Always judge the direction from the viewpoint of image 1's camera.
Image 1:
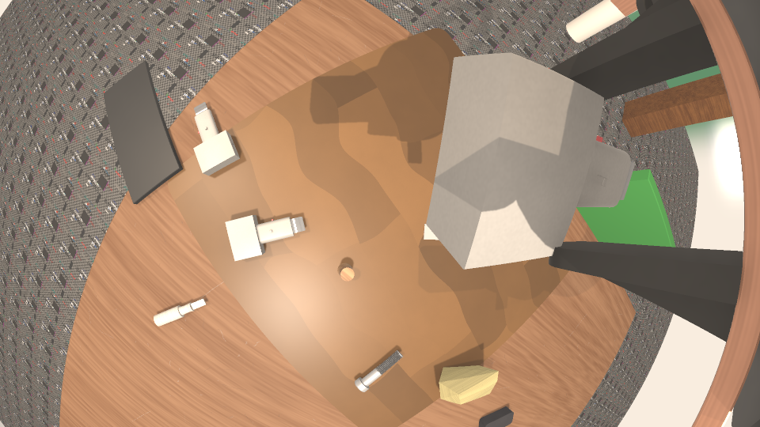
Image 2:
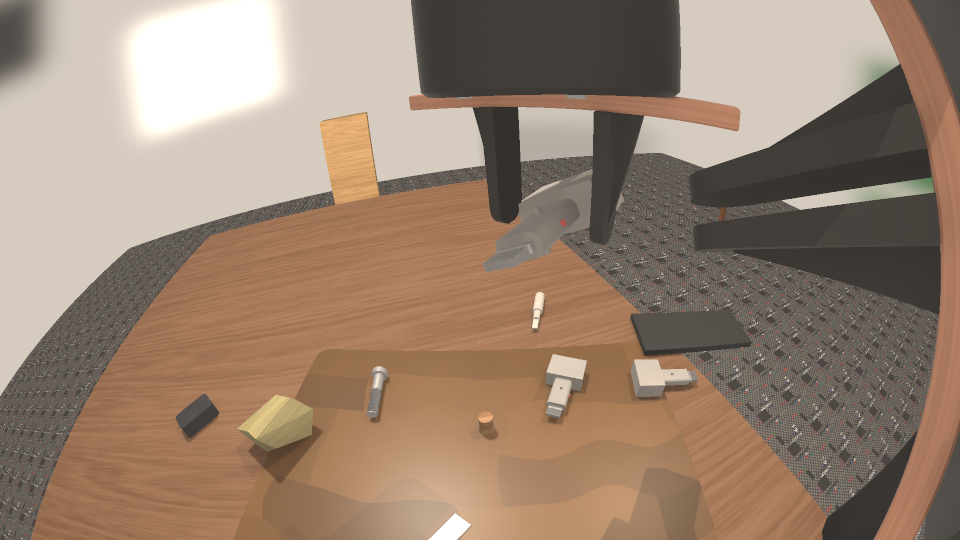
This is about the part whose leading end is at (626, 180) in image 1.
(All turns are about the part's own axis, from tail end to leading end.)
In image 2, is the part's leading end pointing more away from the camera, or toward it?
toward

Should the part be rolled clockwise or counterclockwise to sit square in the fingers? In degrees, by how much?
counterclockwise, 26 degrees

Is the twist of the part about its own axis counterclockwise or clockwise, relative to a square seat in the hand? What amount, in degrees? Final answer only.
clockwise, 26 degrees
